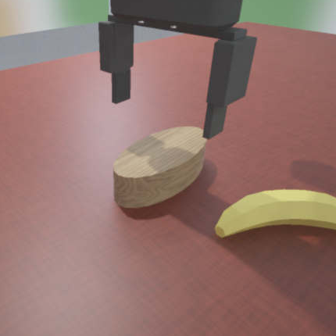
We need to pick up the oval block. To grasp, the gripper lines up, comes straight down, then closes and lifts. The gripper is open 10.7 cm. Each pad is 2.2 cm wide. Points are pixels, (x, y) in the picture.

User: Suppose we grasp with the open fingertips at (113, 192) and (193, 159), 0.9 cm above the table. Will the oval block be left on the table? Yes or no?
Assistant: Yes
